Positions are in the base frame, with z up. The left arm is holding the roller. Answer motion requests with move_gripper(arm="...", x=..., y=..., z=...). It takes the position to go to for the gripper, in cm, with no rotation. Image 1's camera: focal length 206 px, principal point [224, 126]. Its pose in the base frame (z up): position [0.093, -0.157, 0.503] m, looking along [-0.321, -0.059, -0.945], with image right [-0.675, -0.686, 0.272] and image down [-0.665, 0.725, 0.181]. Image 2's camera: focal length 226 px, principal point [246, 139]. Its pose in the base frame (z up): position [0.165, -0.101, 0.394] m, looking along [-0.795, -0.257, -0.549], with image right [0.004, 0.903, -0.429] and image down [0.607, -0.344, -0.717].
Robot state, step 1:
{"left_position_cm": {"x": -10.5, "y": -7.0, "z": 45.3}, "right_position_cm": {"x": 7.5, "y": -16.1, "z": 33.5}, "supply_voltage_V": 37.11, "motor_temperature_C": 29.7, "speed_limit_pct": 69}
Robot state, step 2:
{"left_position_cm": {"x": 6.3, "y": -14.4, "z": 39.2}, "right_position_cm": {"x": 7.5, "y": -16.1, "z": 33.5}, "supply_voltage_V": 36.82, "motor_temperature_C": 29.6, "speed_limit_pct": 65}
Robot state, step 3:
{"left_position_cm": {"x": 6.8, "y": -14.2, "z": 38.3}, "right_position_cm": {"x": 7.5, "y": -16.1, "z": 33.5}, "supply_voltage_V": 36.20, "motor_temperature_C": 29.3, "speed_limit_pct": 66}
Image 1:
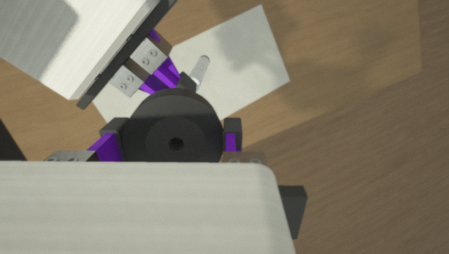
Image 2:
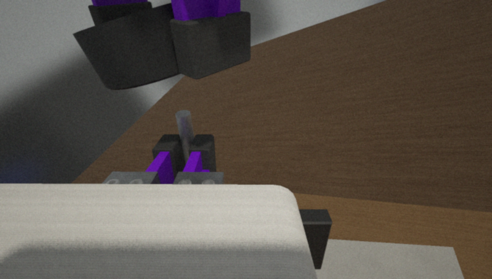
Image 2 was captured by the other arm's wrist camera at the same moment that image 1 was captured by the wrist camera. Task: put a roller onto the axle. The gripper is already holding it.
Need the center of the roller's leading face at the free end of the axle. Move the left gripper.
move_gripper(arm="left", x=7.2, y=-14.8, z=36.2)

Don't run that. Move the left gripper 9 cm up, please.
move_gripper(arm="left", x=6.8, y=-14.2, z=47.3)
